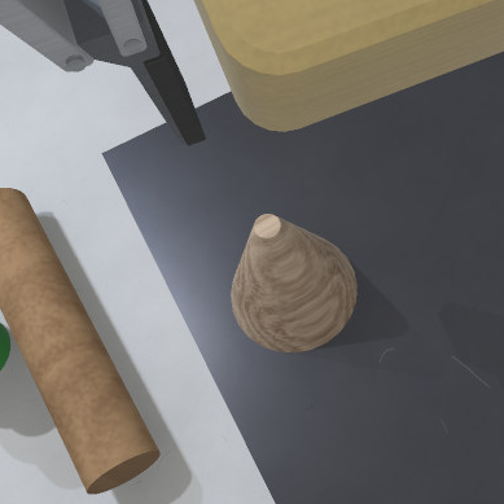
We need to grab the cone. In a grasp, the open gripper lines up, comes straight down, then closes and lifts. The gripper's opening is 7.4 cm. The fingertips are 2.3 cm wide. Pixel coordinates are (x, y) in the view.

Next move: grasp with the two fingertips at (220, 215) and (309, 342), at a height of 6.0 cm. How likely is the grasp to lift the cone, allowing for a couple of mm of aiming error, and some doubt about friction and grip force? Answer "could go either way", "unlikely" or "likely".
likely
